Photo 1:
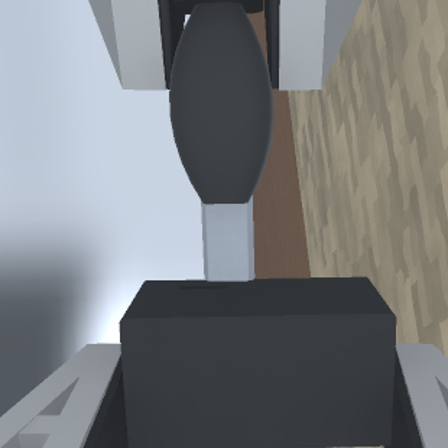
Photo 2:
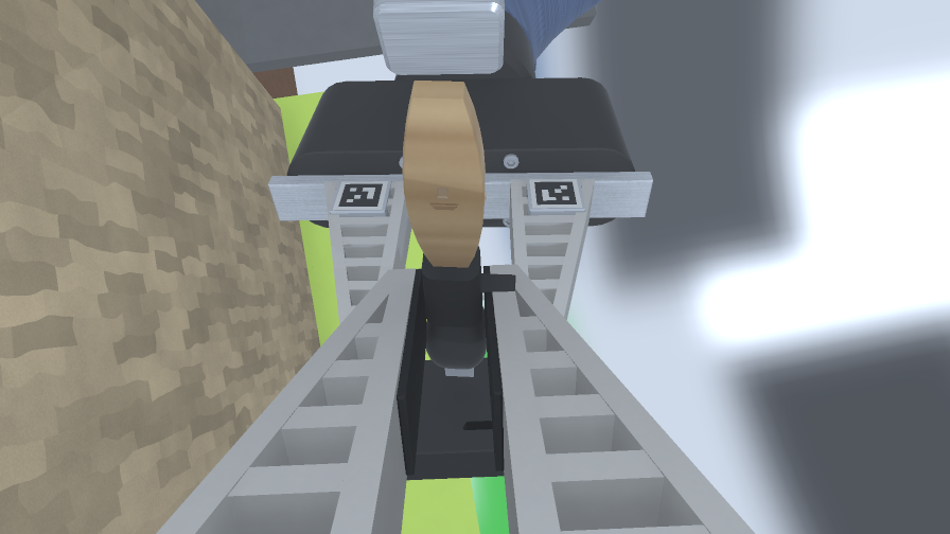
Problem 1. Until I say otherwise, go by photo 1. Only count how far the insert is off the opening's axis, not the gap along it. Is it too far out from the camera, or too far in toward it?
Too far in toward the camera, 10.3 mm.
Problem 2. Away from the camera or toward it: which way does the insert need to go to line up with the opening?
away
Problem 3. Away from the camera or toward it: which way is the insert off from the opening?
toward
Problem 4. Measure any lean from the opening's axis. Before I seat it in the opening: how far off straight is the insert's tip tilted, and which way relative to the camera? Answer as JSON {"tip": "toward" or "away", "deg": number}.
{"tip": "toward", "deg": 5}
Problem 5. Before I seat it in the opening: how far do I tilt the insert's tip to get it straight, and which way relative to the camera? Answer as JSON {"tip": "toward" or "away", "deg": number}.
{"tip": "away", "deg": 5}
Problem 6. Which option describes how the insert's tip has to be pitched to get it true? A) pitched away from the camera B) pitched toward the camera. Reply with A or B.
A
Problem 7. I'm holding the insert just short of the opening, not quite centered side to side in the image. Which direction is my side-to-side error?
Rightward.
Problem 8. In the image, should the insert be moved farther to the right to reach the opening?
No
